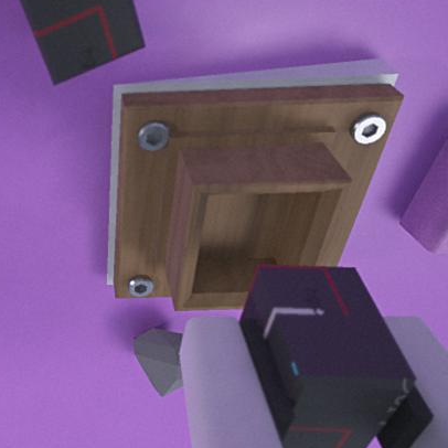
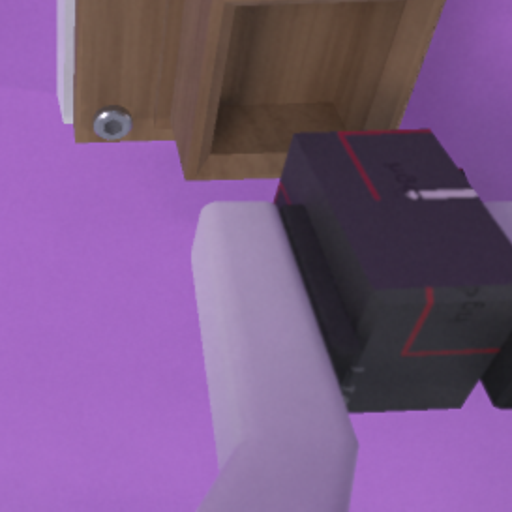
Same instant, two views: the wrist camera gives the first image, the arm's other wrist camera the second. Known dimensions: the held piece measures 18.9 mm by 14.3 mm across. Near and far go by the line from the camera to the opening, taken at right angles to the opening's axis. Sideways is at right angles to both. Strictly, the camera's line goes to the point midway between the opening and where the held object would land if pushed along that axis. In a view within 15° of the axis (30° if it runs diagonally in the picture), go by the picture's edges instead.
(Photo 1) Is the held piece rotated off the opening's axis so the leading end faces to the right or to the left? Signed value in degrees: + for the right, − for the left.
3
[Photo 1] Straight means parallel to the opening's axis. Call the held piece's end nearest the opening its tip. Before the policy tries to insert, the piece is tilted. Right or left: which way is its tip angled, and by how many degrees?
Right, 3 degrees
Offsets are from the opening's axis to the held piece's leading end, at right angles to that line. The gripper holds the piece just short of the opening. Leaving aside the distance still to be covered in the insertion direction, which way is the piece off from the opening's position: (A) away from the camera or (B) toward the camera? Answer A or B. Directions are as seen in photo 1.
B
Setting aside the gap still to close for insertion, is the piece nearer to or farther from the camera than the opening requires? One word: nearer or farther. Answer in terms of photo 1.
nearer
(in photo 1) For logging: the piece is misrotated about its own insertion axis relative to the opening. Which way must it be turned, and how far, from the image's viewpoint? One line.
counterclockwise 2 degrees
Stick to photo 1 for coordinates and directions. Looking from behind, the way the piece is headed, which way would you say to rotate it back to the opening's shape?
Counterclockwise.
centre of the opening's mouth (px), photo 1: [255, 253]
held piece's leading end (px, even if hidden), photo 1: [287, 303]
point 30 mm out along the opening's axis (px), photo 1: [317, 393]
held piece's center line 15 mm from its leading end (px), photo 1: [317, 383]
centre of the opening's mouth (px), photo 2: [305, 93]
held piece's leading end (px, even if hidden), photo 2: [335, 188]
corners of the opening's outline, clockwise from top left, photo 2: [239, 15], [414, 9], [362, 161], [212, 165]
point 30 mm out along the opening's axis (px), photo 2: [400, 298]
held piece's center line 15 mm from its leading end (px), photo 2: [394, 301]
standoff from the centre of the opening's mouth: 14 mm
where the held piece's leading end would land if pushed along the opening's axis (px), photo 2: [297, 104]
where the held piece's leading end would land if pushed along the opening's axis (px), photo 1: [260, 246]
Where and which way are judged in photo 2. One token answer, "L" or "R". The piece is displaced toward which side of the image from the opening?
L
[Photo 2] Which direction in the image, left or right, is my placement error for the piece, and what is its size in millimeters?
Left, 1 mm
